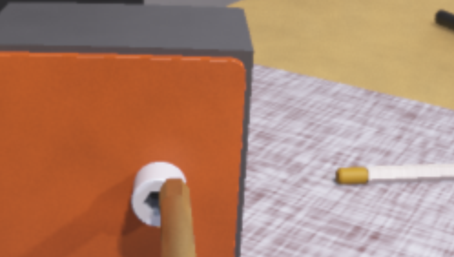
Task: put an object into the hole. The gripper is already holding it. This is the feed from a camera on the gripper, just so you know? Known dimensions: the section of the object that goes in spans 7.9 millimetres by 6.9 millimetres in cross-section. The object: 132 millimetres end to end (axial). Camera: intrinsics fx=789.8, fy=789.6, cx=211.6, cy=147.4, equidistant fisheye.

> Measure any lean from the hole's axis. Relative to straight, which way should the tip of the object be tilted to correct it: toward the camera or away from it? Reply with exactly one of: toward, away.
away
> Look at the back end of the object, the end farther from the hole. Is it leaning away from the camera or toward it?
Away
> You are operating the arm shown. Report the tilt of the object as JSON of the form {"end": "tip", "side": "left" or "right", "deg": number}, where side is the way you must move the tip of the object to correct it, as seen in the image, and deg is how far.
{"end": "tip", "side": "right", "deg": 3}
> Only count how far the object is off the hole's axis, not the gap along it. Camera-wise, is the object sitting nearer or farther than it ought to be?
nearer
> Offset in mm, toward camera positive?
5.7 mm
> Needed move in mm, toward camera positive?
-5.7 mm
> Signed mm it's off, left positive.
-3.8 mm
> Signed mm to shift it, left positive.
3.8 mm
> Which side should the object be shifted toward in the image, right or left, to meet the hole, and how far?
Left, 3.8 mm
